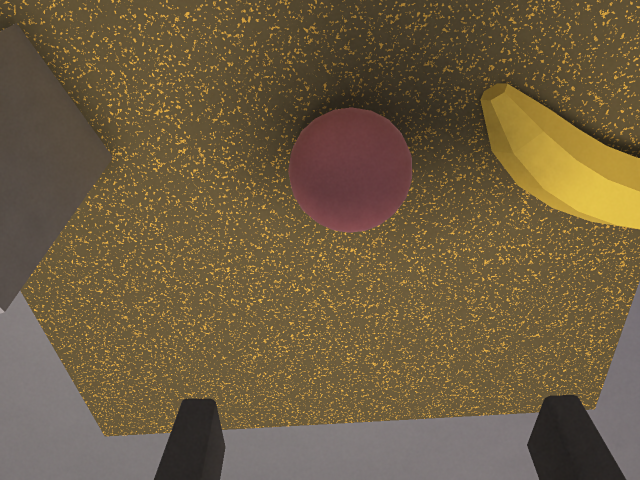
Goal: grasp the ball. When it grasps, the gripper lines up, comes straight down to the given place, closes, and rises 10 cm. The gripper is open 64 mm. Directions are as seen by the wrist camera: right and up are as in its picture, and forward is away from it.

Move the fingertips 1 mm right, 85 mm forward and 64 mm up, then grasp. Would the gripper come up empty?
No.

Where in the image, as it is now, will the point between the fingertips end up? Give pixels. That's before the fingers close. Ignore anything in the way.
[355, 167]

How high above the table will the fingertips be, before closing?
24 mm

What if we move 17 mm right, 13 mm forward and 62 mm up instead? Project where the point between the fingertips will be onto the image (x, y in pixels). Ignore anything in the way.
[444, 131]

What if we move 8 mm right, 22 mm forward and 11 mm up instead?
[399, 348]
